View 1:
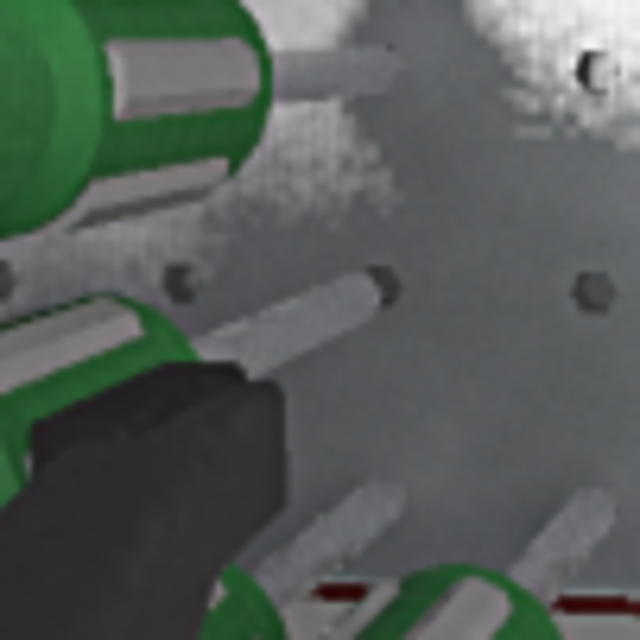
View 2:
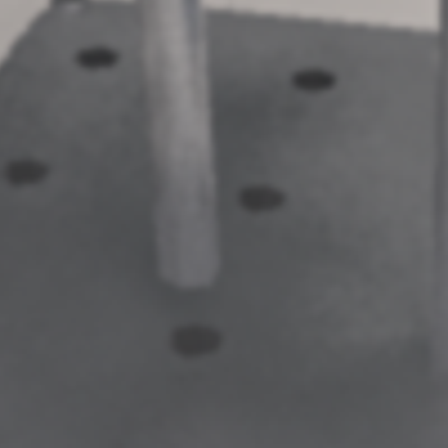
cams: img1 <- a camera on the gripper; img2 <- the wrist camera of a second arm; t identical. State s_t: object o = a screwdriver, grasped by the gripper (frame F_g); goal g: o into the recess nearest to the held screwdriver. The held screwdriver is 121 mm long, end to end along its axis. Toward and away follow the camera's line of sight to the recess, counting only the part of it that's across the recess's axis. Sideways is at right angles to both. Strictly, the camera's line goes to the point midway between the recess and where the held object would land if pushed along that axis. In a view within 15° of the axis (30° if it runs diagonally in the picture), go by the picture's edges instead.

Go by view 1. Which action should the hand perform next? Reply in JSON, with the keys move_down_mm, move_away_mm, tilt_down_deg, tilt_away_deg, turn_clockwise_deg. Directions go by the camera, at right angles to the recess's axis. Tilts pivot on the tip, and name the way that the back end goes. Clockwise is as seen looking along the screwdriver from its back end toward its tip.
{"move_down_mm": 0.0, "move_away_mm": 0.0, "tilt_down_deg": 0, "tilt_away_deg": 0, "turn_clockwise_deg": 0}
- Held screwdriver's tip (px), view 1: (360, 295)
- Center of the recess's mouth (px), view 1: (380, 287)
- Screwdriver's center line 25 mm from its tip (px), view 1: (297, 325)
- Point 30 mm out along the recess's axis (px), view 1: (307, 319)
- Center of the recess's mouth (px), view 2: (194, 340)
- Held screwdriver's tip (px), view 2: (190, 274)
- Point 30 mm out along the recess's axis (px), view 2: (178, 99)
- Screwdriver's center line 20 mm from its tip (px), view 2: (177, 110)
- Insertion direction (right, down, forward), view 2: [-0.02, 0.75, 0.66]
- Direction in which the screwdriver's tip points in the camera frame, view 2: [-0.02, 0.75, 0.66]
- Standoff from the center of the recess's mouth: 8.7 mm
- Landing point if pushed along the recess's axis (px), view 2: (194, 340)
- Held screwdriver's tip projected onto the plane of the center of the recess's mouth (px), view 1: (380, 287)
